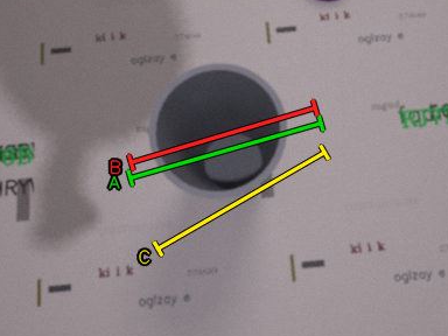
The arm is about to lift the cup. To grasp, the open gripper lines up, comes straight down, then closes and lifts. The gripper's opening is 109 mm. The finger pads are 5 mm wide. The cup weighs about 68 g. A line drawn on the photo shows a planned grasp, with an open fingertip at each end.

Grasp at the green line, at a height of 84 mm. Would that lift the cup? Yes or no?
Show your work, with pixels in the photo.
Open fingertips: [130, 178] and [320, 123]
Way in: clear.
The fingers overlap it by 30 mm from their tips.
Width at the pads: 67 mm
Once gripped, the pads press on it about 10° from head-on.
Weight: about 68 g
Center of mass: [227, 149], 6 mm horizontally from the middle of where it's gripped
The pads can hold that.
Answer: Yes
